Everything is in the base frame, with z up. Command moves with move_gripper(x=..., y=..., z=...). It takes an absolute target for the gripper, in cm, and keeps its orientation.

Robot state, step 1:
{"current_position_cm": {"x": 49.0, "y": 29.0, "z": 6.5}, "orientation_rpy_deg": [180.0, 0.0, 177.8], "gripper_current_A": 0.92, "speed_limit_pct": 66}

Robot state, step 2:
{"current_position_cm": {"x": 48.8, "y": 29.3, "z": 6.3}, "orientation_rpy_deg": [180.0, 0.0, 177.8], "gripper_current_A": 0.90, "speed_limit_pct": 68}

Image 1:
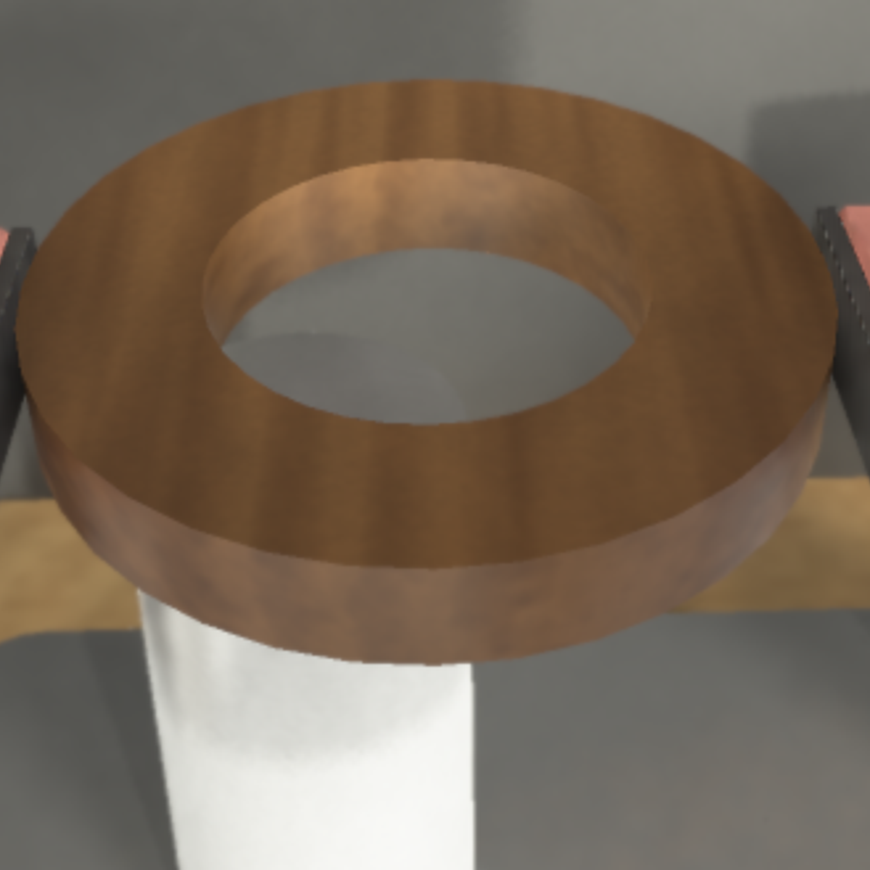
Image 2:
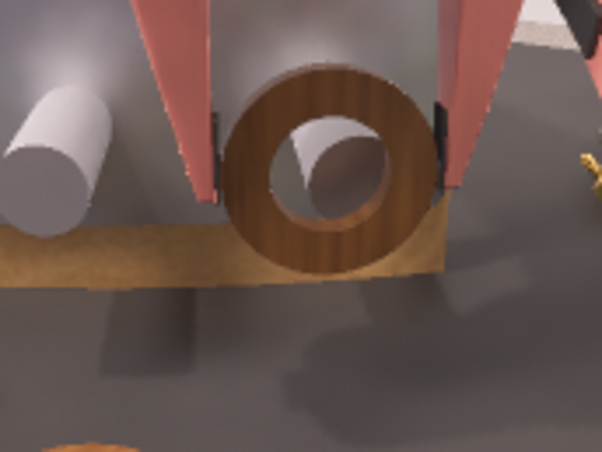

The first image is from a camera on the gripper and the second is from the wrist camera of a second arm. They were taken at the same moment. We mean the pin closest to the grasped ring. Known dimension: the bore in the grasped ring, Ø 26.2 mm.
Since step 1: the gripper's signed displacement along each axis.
{"x": -0.2, "y": 0.3, "z": -0.2}
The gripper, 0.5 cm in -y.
move_gripper(x=48.8, y=28.8, z=6.3)
